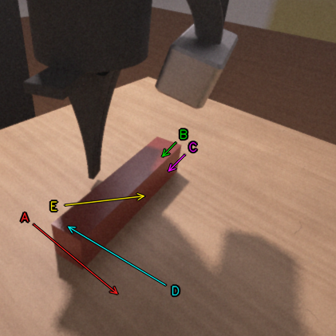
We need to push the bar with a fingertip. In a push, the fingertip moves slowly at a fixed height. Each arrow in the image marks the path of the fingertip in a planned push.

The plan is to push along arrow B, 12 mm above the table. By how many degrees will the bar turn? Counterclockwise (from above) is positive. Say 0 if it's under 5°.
0
